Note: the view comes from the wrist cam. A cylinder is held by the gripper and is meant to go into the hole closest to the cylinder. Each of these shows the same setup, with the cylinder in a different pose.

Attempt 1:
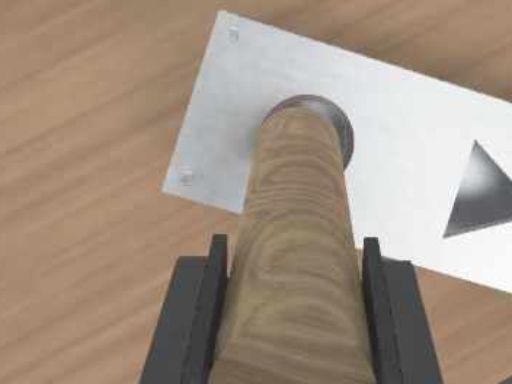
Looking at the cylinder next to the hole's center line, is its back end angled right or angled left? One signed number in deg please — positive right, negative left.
-5
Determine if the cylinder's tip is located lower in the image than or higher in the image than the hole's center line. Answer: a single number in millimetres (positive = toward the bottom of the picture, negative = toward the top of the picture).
0.4
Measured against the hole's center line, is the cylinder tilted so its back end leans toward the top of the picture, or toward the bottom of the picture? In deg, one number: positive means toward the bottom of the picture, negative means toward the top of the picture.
8
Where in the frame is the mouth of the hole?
(306, 142)
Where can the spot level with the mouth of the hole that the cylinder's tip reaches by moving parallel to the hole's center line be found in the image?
(296, 144)

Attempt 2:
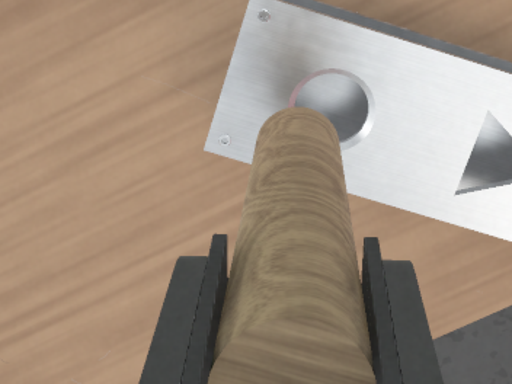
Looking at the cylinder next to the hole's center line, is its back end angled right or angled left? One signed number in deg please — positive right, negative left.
0
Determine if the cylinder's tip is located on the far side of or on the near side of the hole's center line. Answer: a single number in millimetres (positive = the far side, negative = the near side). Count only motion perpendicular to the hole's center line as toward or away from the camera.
1.1
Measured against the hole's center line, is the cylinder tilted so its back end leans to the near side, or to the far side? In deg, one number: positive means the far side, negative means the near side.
-2
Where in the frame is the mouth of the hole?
(331, 110)
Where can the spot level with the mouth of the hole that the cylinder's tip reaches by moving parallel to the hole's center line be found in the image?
(298, 115)

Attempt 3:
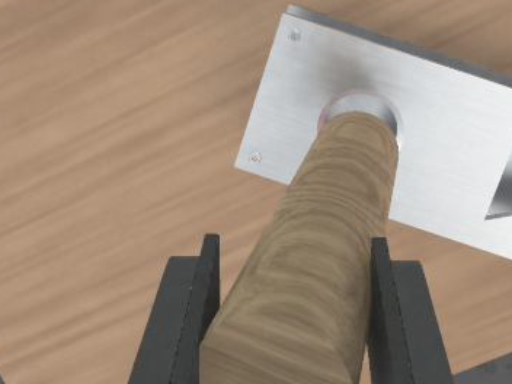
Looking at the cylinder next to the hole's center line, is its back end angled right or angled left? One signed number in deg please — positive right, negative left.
-7
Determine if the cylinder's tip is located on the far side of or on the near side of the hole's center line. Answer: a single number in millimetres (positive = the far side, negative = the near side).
-3.2
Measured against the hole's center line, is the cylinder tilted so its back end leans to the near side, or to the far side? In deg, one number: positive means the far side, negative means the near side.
0
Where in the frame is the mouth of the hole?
(360, 131)
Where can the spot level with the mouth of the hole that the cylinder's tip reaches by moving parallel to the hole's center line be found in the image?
(356, 121)

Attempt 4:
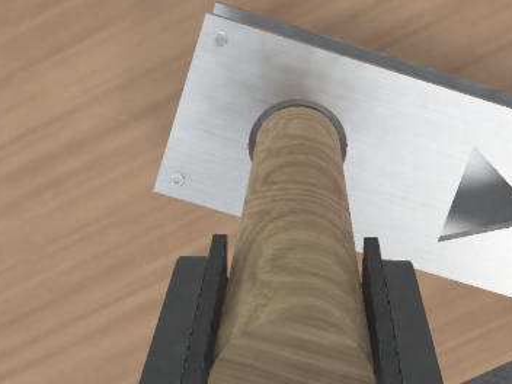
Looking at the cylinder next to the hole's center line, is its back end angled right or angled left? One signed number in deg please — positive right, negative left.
0
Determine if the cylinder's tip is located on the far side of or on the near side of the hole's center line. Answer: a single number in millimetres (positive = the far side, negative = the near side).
0.0
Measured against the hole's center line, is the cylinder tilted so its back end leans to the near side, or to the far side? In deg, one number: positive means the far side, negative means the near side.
0
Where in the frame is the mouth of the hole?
(297, 146)
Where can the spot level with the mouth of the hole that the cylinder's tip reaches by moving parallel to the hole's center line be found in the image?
(297, 146)
